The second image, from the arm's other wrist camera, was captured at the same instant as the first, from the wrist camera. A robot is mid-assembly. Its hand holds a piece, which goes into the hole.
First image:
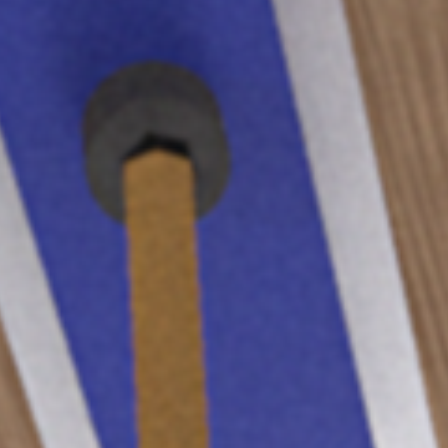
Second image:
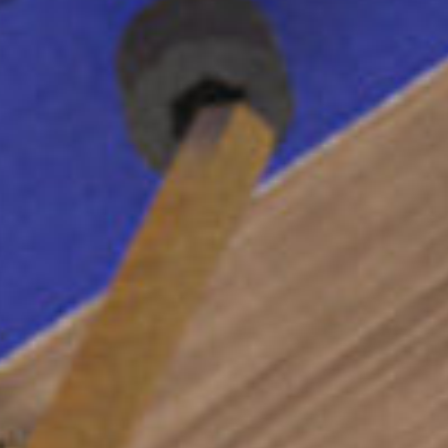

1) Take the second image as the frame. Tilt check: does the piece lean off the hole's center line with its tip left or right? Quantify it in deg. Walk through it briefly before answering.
Tip at (236, 132)
30 mm back along its center line: (109, 387)
If it were straight, that would be at (295, 349)
The difference has a component of 191.0 px left
At about 13.71 px/mm, that's 191.0 / 13.71 = 13.9 mm
Its back end leans asin(13.9 / 30) = 28° that way, so its tip points right
So: right, 28 deg
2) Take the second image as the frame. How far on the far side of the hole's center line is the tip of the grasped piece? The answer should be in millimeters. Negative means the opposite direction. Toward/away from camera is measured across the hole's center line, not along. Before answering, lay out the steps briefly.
The second image: tip at (236, 132), hole at (211, 115)
The first image: tip at (157, 171), hole at (158, 168)
Let g be the gap along the axis, d the offset away from the second image's camera, and s the offset to the right in the second image
s ≈ 1.7 mm
In the second image it looks 1.8 mm out along the axis: 0.53 g + 0.85 d - 0.01 s = 1.8
In the first image it looks -0.2 mm across the axis (right is positive): 0.96 d + 0.29 s = -0.2
Solving: g = 4.6 mm, d = -0.7 mm
So: -0.7
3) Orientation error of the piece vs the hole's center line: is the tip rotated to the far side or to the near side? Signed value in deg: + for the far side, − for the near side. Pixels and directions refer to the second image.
-4
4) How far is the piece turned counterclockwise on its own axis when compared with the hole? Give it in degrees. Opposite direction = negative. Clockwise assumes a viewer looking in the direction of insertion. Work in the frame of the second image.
-12
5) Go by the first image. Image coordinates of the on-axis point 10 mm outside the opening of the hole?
(166, 214)
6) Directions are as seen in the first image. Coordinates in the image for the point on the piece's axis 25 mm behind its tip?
(170, 399)
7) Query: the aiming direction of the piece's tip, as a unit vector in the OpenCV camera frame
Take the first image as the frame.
[-0.06, -0.88, 0.46]
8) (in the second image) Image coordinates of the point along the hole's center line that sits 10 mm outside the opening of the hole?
(227, 180)
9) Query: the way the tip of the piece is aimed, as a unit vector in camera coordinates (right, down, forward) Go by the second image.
[0.37, -0.70, 0.61]
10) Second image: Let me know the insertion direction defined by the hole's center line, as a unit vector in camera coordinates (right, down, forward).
[-0.07, -0.61, 0.79]
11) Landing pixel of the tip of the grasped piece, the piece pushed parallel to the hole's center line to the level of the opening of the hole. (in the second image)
(229, 103)
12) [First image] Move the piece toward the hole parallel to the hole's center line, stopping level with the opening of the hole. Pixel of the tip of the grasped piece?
(154, 151)
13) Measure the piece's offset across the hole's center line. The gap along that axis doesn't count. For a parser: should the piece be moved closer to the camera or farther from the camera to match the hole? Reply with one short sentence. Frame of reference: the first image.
It should be moved farther from the camera.
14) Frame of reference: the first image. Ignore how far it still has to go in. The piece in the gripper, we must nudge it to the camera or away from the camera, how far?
Away from the camera, 1.8 mm.
